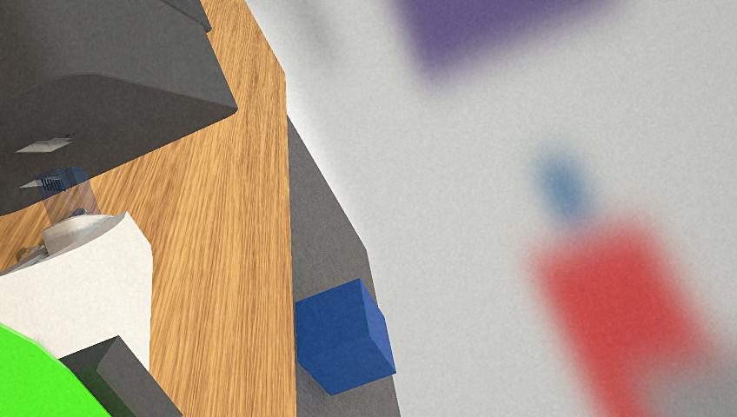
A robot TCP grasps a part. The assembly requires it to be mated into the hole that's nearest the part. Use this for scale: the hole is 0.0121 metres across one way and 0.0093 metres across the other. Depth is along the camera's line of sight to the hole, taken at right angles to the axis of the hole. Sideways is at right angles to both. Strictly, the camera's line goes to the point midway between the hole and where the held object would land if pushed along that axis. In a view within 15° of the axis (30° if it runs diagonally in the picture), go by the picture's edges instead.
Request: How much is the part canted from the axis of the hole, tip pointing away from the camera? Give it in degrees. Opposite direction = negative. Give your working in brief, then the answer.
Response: If it were straight, the part would be seen about 78° from end-on
It's seen about 72° from end-on
Its tail end leans 78 - 72 = 6° closer to the camera, so its tip points farther from the camera
Final answer: +6
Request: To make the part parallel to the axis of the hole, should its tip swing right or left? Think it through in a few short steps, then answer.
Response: Tip at (60, 173)
10 mm back along its center line: (72, 206)
If it were straight, that would be at (75, 206)
The difference has a component of 3.1 px left
At about 4.06 px/mm, that's 3.1 / 4.06 = 0.8 mm
Its tail end leans asin(0.8 / 10) = 5° that way, so its tip points right
Final answer: left
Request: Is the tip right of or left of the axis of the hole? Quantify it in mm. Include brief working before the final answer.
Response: Tip at (60, 173), hole at (45, 146)
Gap along the axis ≈ 8.6 mm
Pushed straight in, it lands at (47, 145)
Its miss has a component of 2.9 px right
Scale that way ≈ 4.12 px/mm
Offset = 2.9 / 4.12 = 0.7 mm
Final answer: right, 0.7 mm
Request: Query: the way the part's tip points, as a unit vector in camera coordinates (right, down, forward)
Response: [-0.37, -0.93, 0.05]
